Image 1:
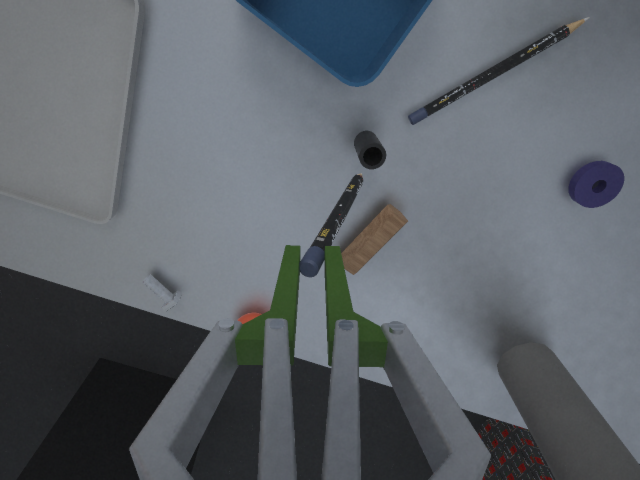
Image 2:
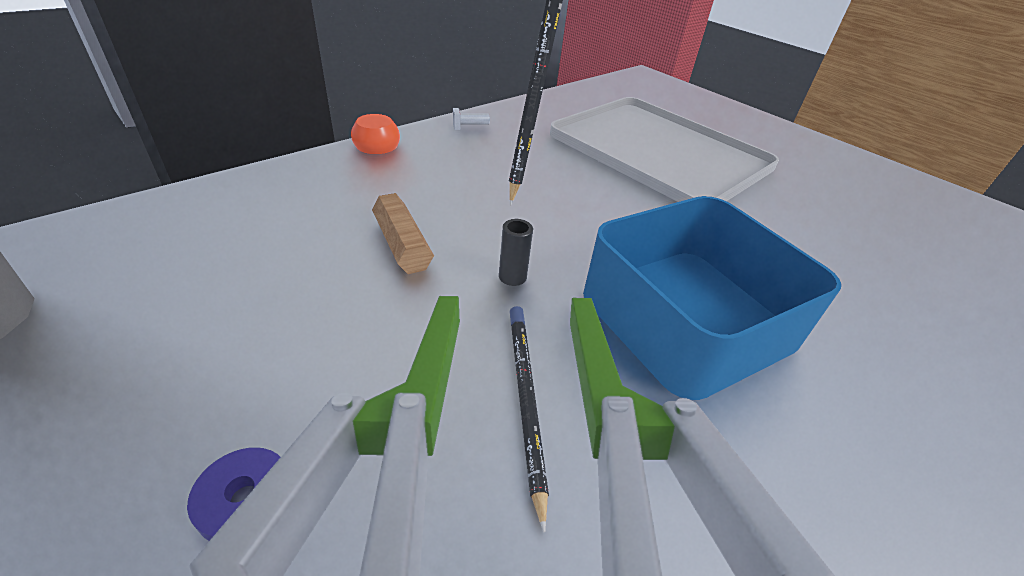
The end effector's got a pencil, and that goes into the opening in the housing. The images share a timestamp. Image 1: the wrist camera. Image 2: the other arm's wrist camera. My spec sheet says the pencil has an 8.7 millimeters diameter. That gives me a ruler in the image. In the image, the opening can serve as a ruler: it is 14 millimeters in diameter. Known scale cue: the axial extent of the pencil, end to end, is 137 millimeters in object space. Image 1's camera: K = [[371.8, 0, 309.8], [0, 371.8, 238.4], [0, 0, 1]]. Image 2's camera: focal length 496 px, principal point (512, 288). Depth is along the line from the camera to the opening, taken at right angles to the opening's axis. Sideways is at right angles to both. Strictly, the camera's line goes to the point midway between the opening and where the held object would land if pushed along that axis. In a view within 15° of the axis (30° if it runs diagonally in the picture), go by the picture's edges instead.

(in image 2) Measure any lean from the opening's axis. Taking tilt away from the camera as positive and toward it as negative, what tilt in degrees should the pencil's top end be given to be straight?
-14.1°
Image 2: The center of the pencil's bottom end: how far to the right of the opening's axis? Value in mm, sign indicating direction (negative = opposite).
-6.4
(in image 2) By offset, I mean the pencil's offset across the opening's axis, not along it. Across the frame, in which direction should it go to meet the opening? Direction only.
right
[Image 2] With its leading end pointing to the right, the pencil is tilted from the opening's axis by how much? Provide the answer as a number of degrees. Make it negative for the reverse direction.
-6.6
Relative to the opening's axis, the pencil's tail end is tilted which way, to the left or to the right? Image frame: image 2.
right
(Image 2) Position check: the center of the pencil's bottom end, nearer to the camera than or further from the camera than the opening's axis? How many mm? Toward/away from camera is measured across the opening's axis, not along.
further, 11.9 mm
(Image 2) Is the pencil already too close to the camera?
No
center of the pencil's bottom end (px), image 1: (361, 173)
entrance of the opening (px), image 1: (372, 156)
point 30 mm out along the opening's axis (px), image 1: (378, 168)
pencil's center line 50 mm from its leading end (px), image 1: (348, 197)
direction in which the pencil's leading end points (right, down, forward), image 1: [0.28, -0.44, 0.85]
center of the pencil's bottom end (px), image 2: (510, 205)
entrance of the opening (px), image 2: (518, 227)
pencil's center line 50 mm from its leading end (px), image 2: (527, 127)
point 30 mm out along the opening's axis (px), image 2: (522, 186)
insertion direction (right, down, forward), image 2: [-0.08, 0.74, 0.66]
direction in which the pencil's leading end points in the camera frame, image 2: [-0.21, 0.87, 0.46]
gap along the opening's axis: 7.9 mm
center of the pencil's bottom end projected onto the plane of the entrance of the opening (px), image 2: (509, 215)
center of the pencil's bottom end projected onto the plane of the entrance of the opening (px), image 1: (360, 170)
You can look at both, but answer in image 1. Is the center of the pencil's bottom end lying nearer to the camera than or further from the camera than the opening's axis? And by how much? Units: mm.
further, 5.8 mm
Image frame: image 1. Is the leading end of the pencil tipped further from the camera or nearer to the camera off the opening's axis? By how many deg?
further, 7.4°
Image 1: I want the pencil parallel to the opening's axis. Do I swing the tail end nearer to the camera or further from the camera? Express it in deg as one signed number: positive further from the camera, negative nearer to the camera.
7.4
